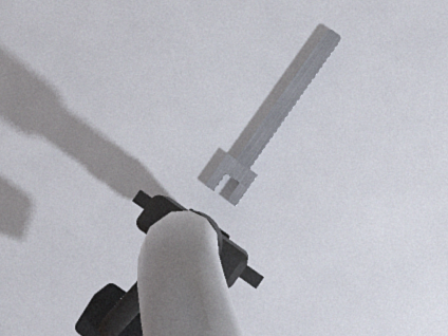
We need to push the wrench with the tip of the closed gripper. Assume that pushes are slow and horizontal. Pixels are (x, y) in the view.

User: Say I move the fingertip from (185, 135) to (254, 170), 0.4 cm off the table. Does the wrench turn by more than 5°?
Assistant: Yes.

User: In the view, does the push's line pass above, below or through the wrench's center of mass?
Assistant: Below it

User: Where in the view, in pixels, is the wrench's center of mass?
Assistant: (272, 121)
